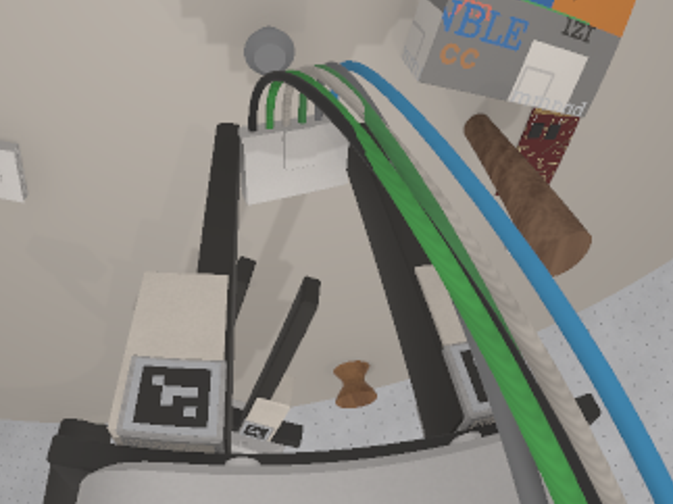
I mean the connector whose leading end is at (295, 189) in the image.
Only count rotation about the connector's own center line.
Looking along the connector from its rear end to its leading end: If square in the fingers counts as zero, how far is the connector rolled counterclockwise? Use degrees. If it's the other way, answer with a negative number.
15.5
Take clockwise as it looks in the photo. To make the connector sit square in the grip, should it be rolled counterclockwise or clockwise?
Clockwise
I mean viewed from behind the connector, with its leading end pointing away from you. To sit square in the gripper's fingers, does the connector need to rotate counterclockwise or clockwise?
Clockwise
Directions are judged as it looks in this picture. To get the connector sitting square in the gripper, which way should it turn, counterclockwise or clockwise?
Clockwise
